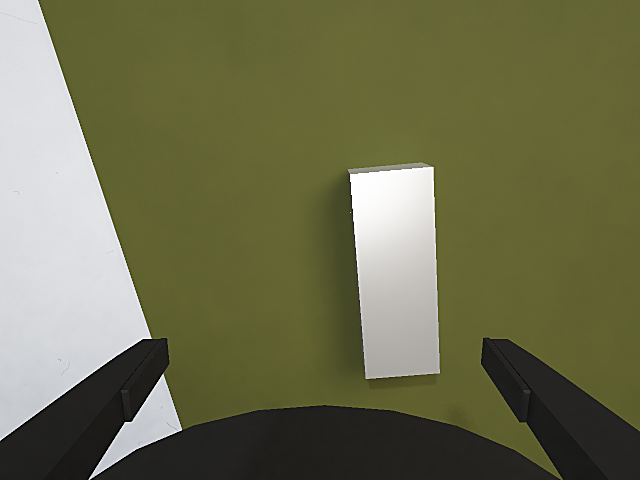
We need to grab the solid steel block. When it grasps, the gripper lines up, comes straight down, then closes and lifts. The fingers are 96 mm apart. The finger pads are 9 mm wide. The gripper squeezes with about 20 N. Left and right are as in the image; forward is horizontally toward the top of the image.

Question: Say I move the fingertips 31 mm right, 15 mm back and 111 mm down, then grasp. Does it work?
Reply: Yes

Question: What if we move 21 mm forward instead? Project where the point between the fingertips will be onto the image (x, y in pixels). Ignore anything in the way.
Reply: (324, 285)

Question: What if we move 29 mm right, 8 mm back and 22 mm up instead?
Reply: (433, 418)

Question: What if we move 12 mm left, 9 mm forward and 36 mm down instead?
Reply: (293, 281)

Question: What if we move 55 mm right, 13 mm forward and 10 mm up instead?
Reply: (522, 327)

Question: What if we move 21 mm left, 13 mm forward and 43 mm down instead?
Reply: (270, 267)

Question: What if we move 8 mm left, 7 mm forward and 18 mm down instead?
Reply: (301, 306)

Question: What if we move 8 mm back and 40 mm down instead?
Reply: (324, 321)
